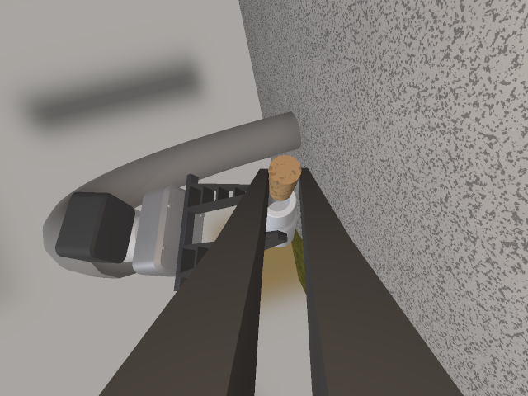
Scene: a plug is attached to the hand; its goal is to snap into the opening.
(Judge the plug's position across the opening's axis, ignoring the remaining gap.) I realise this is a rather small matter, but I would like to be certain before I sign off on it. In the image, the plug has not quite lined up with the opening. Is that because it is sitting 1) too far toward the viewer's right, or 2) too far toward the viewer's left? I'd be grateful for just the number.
1

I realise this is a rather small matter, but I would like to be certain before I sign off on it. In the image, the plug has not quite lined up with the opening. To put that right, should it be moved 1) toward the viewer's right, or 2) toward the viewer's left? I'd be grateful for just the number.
2

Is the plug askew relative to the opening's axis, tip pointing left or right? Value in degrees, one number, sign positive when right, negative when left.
-5.0

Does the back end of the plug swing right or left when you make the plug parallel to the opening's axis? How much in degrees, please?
Left, 5.0°

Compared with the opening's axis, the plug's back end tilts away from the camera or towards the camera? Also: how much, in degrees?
Away, 0.8°

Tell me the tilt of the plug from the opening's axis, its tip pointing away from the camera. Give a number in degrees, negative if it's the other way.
-0.8

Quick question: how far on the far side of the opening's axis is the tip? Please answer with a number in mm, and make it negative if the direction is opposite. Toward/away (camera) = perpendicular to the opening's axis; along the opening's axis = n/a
+1.2

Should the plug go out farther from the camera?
No
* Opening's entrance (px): (277, 199)
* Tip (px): (280, 190)
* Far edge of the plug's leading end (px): (280, 180)
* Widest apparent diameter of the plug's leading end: 22 px
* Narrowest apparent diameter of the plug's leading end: 20 px
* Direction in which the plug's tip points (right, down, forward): [-0.02, 0.35, 0.94]
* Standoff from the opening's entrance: 10.3 mm
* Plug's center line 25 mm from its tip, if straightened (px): (280, 170)
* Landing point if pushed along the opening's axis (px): (280, 197)
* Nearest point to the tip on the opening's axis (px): (277, 192)
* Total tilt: 5.1°
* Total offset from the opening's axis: 2.2 mm
